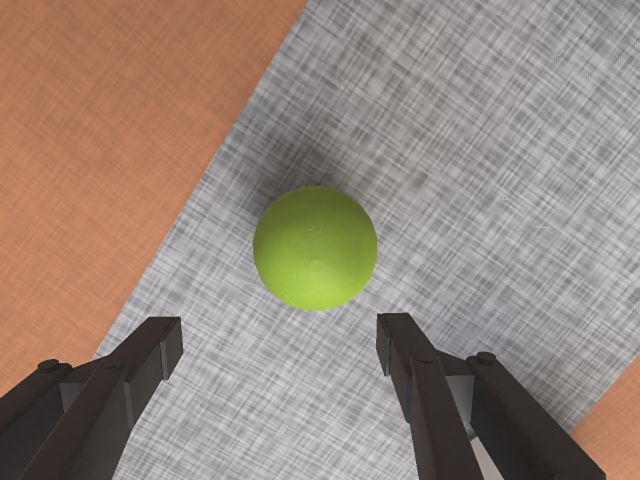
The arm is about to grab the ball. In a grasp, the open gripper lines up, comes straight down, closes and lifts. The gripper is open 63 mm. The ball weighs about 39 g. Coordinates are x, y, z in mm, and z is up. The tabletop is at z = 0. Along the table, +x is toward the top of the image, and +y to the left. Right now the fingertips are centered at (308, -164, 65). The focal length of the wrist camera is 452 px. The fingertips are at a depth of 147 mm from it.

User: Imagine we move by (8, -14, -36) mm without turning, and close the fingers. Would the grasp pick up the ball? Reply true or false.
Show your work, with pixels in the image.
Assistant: Open fingertips: (240, 276) and (397, 274)
Their height above the table: 29 mm
Way in: clear.
The fingers overlap it by 20 mm from their tips.
Width at the pads: 47 mm
Once gripped, the pads press on it about 15° from head-on.
Weight: about 39 g
Center of mass: (315, 248), 10 mm horizontally from the middle of where it's gripped
The pads can hold that.
Answer: true

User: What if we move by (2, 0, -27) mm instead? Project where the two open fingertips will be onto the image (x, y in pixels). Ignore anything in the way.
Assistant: (201, 298) and (366, 295)

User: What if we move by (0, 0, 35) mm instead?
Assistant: (143, 397) and (396, 392)
